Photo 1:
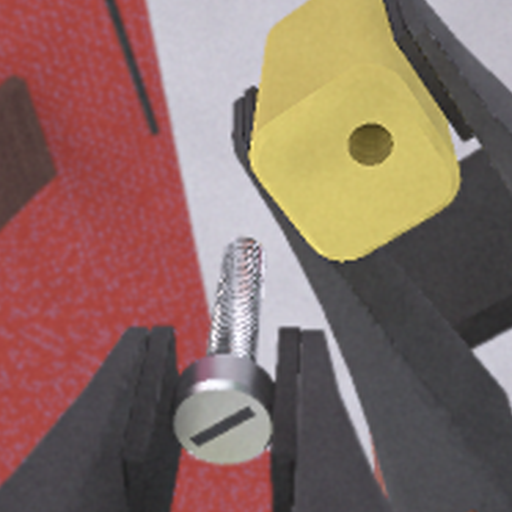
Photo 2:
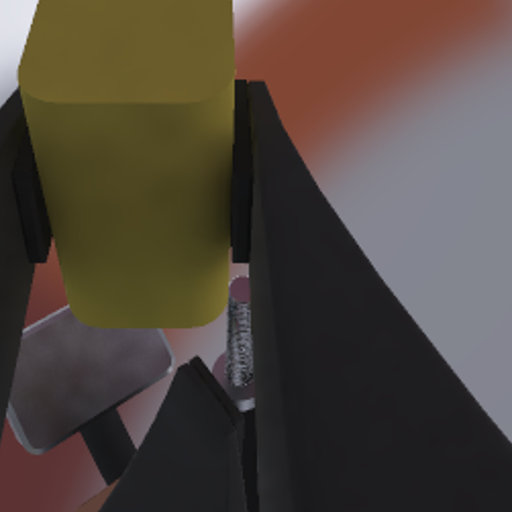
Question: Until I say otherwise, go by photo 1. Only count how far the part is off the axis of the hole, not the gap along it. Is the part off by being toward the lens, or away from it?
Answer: Away from the lens, 9 mm.
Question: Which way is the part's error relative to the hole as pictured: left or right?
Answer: Left
